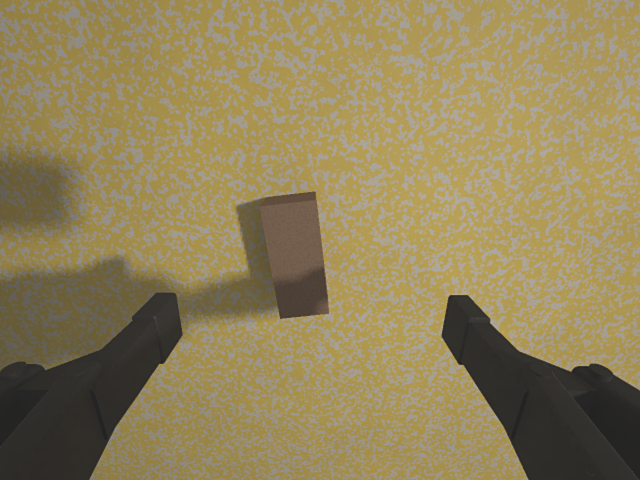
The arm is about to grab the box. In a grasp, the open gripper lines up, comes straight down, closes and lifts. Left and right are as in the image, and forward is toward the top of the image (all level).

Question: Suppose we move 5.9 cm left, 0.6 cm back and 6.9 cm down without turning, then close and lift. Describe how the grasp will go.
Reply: A finger hits the box on the way in.

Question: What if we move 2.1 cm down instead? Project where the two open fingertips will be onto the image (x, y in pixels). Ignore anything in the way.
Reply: [200, 287] and [425, 289]

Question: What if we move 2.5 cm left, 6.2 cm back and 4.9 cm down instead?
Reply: [187, 358] and [355, 359]

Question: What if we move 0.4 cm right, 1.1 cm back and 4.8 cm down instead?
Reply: [227, 281] and [412, 283]

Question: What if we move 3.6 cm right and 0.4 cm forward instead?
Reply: [274, 304] and [538, 305]

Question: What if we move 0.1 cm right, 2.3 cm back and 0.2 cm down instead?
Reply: [193, 359] and [436, 360]

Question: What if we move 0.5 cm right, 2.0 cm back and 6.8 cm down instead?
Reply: [240, 280] and [403, 281]
